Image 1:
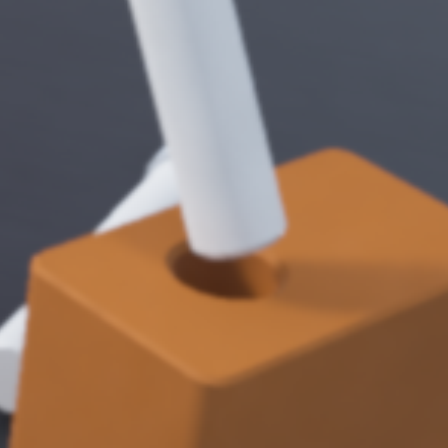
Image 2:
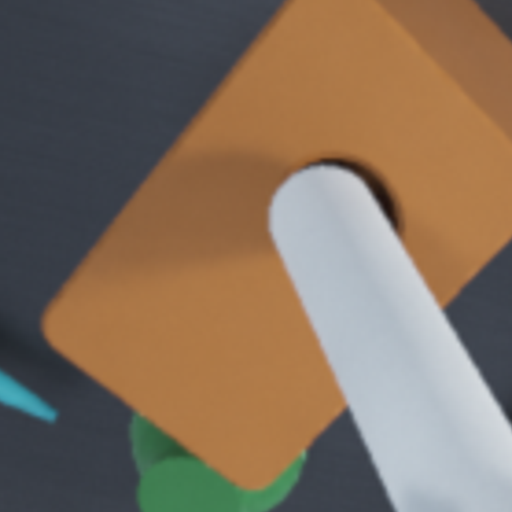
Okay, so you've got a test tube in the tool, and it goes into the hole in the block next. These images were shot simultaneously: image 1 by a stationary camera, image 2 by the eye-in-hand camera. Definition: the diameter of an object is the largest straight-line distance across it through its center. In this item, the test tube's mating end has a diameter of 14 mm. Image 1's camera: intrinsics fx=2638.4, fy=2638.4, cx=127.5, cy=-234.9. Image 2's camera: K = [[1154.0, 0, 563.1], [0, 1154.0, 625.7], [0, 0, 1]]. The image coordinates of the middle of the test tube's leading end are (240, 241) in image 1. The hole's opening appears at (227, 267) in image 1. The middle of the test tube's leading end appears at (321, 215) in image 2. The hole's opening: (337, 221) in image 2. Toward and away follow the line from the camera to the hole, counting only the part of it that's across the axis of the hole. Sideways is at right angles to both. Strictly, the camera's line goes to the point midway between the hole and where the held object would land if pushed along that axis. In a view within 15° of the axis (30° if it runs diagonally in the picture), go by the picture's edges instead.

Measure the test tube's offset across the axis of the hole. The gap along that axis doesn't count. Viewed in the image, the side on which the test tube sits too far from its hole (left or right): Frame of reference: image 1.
Right
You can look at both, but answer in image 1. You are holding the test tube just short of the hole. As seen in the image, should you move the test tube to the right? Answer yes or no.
No
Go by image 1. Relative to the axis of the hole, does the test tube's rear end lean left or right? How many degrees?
left, 21 degrees
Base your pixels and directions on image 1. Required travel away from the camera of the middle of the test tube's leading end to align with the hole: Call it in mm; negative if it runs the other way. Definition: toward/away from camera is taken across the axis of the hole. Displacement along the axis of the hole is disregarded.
2.3
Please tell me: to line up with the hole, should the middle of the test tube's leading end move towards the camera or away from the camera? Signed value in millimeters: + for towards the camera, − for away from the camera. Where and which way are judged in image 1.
-2.3
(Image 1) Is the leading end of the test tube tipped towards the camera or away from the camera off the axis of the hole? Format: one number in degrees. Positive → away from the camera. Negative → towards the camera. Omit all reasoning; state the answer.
-9
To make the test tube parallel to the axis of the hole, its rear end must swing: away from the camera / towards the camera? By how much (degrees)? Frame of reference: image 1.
towards, 9 degrees
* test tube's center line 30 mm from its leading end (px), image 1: (192, 44)
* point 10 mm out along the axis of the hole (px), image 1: (236, 206)
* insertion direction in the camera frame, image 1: [-0.11, 0.94, 0.33]
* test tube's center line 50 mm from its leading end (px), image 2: (432, 426)
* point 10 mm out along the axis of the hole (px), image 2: (327, 243)
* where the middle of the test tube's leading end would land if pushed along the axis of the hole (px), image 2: (327, 203)
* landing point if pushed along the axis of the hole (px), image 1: (235, 276)
